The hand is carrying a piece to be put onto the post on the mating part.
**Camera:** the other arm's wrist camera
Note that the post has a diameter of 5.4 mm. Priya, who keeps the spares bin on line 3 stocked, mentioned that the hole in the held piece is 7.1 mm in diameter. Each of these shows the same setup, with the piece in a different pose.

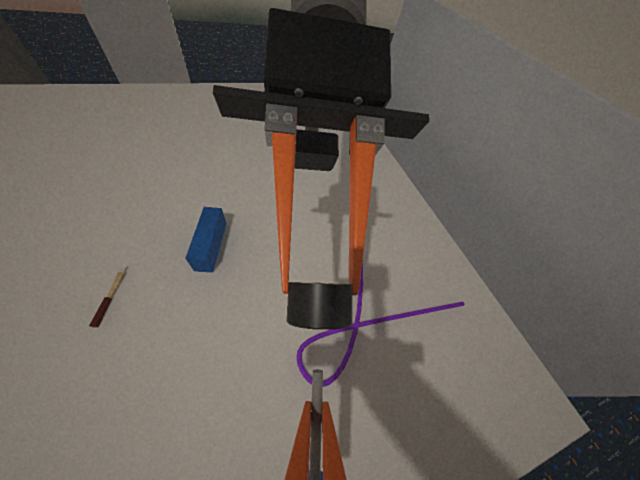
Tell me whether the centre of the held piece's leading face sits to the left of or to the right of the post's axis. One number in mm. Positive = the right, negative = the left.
0.0
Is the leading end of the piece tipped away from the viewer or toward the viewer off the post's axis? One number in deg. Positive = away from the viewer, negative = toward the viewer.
0
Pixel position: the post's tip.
(317, 371)

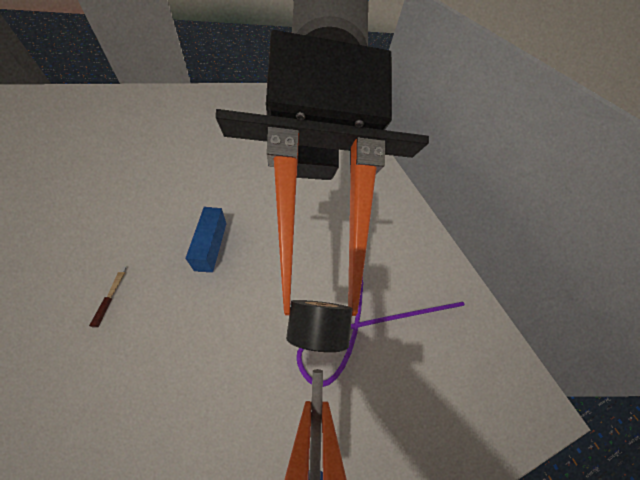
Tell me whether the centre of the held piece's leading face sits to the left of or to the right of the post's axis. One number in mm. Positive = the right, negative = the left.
-0.7
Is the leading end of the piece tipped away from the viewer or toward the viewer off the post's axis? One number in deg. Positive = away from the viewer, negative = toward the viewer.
-1
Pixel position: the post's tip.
(317, 371)

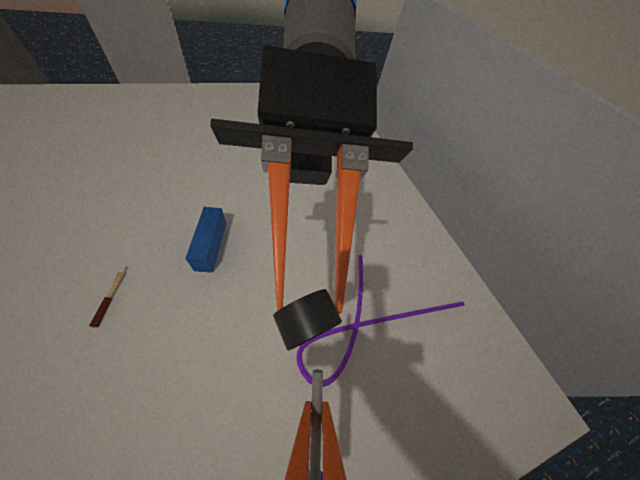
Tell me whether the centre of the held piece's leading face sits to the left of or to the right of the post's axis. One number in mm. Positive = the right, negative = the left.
-1.7
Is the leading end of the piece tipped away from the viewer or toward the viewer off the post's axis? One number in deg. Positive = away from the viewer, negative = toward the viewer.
-11
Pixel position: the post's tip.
(317, 371)

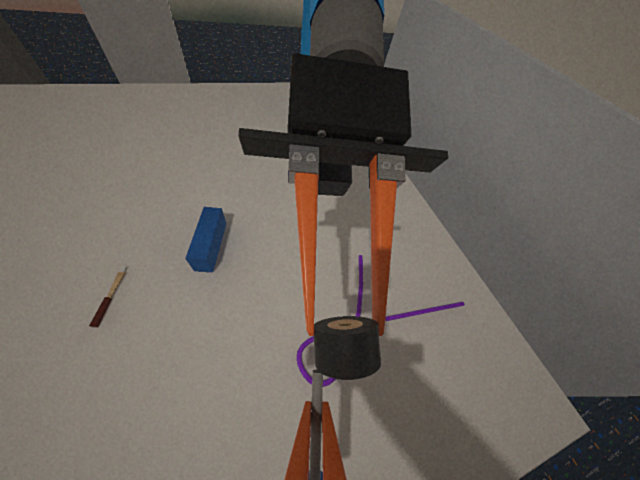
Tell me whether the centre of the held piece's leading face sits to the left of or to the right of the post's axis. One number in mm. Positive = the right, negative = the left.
15.4
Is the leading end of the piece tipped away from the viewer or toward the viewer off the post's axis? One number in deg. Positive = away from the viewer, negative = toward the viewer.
5
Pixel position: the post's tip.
(317, 371)

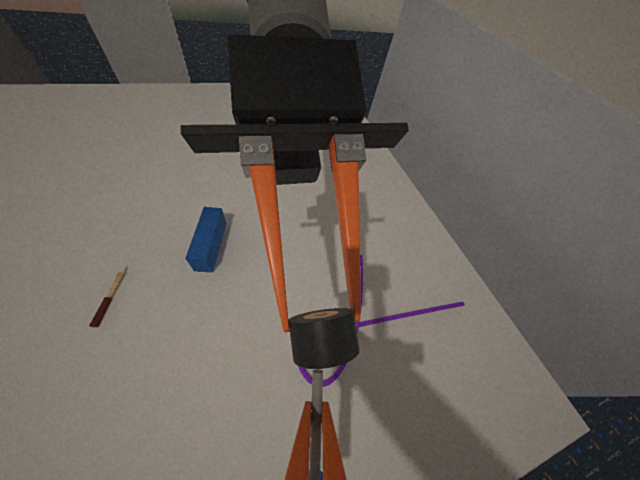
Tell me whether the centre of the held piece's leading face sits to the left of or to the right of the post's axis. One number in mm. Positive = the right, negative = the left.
4.3
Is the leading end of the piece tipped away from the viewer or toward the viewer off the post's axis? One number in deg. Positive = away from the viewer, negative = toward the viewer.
2
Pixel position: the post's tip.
(317, 371)
